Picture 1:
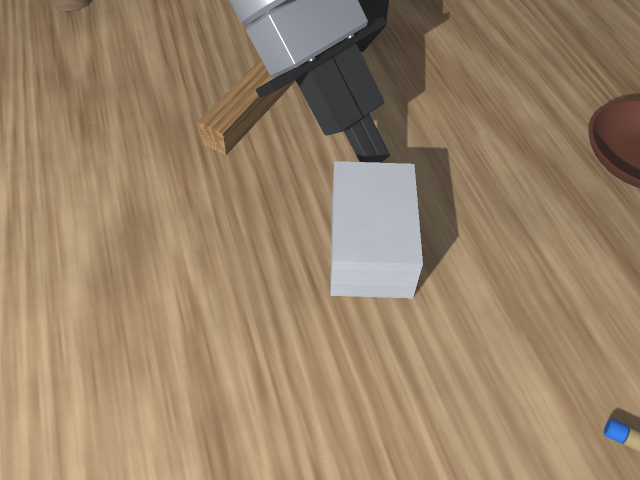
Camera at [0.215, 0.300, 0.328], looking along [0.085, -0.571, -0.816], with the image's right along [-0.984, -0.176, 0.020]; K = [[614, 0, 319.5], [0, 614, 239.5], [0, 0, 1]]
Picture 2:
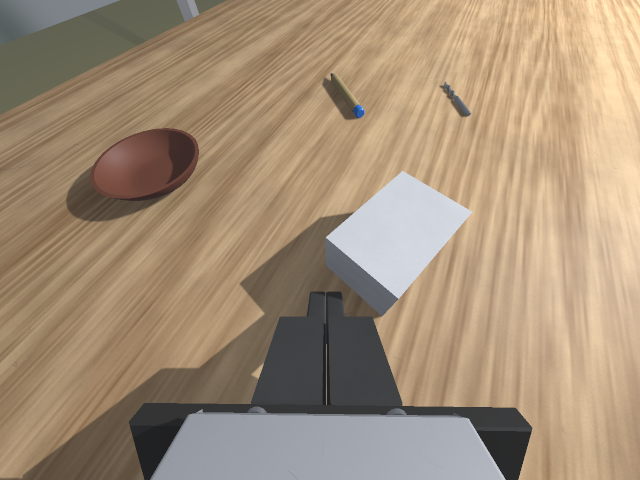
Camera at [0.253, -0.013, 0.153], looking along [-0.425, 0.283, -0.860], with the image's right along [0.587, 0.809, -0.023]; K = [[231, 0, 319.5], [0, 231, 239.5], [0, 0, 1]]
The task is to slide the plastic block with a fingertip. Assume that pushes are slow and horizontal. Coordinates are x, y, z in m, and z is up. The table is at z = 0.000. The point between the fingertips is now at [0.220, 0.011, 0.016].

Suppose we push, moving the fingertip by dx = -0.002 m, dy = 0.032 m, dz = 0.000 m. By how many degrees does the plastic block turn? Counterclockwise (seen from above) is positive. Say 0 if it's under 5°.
0
